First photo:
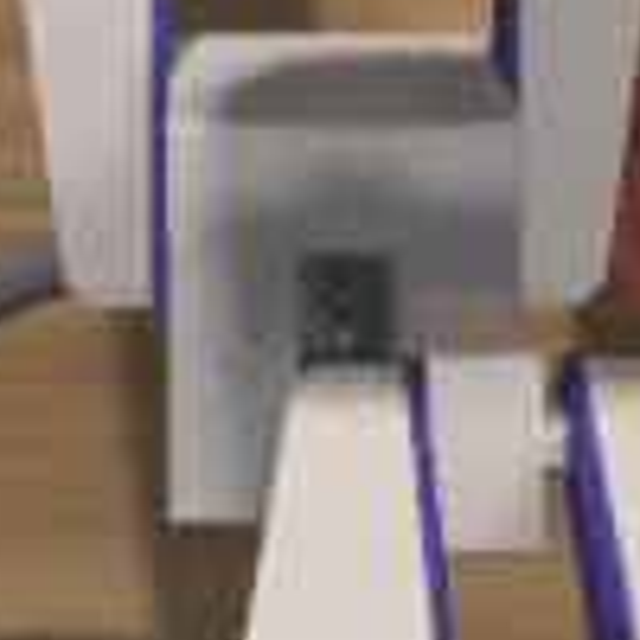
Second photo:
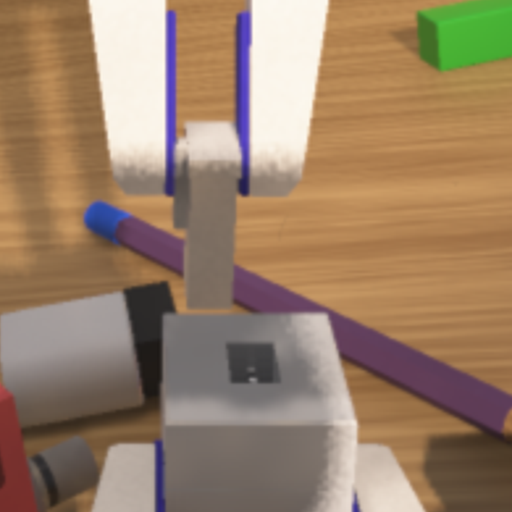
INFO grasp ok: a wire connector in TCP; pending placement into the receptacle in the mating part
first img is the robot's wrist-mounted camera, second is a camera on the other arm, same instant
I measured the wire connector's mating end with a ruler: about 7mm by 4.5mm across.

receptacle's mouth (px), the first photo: (346, 325)
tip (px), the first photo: (457, 358)
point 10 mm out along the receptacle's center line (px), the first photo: (356, 385)
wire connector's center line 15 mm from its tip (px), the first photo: (483, 439)
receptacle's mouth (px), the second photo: (252, 362)
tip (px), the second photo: (207, 292)
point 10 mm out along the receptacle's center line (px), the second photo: (255, 278)
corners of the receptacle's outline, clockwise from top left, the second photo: (225, 343), (274, 343), (281, 383), (230, 383)
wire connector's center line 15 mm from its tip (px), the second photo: (211, 161)
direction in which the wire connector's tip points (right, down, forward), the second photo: [-0.01, 0.92, 0.40]
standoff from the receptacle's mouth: 9.0 mm
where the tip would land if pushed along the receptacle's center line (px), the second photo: (205, 367)
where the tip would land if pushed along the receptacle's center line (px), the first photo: (441, 305)

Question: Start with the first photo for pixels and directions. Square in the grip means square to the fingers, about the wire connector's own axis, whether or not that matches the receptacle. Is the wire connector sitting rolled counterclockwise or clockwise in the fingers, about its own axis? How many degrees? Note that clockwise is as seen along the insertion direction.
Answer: 0°

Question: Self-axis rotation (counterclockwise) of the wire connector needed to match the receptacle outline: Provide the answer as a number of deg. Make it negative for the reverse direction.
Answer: -1

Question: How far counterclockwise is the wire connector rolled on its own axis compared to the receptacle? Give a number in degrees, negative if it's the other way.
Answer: 1

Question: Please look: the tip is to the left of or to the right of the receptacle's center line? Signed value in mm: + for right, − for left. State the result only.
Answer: 5.2

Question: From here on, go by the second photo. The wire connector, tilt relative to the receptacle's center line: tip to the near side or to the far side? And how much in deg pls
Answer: far side, 3°

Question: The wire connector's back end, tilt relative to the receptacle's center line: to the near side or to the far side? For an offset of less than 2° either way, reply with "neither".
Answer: near side

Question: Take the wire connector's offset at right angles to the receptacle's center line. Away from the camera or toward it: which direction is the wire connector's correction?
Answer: Away from the camera.

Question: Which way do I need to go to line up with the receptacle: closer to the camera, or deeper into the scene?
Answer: Deeper into the scene.
